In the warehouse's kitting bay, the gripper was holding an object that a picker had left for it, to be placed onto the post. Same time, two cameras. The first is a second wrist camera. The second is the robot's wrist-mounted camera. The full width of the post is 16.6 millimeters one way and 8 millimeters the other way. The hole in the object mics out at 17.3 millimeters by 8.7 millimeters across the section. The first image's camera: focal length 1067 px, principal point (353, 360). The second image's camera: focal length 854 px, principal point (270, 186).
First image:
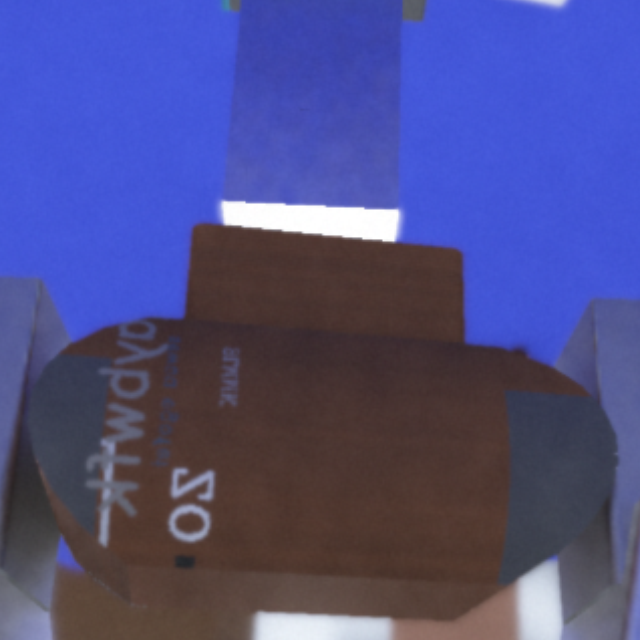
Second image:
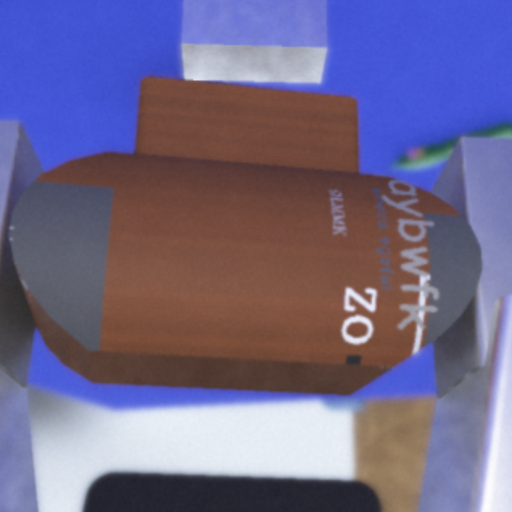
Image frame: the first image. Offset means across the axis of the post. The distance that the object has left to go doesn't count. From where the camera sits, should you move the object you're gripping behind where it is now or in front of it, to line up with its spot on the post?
Behind
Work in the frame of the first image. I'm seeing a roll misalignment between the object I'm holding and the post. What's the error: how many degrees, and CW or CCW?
7.1° CW
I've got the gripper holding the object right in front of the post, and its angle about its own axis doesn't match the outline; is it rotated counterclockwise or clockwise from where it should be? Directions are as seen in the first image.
It's rotated 7.1° clockwise from where it should be.
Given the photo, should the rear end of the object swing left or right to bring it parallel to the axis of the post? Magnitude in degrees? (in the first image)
0.8° left
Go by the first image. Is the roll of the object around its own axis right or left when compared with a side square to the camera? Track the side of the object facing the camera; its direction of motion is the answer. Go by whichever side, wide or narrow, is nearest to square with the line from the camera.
Right
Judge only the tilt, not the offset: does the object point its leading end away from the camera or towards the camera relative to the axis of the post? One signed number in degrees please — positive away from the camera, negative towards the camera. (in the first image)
0.0
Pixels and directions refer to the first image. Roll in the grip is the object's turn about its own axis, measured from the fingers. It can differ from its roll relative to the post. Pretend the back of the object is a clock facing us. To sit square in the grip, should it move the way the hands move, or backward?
It should move backward, 7.1°.
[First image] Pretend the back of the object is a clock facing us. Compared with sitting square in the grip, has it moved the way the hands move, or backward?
It has moved the way the hands move, 7.1°.
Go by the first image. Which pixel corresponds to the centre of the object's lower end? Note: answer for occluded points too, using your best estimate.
(319, 274)
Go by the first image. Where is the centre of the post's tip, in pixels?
(310, 227)
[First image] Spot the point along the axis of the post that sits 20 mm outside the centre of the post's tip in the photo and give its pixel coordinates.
(299, 420)
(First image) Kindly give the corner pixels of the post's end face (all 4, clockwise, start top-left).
(221, 201), (398, 210), (392, 252), (227, 244)
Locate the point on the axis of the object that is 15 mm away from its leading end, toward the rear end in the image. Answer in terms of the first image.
(314, 425)
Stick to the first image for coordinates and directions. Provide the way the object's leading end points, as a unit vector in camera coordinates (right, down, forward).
[0.02, -0.92, 0.40]
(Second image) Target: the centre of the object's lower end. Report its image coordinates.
(242, 117)
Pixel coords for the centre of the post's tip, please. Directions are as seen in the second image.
(253, 64)
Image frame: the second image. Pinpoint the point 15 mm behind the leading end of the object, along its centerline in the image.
(238, 238)
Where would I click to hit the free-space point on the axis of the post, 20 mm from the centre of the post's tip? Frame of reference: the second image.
(251, 223)
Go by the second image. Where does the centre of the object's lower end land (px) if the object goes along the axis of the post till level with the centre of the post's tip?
(243, 72)
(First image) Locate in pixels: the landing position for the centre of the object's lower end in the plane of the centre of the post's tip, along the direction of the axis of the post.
(322, 218)
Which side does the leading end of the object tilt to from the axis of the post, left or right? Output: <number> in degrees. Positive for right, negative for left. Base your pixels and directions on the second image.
0.8
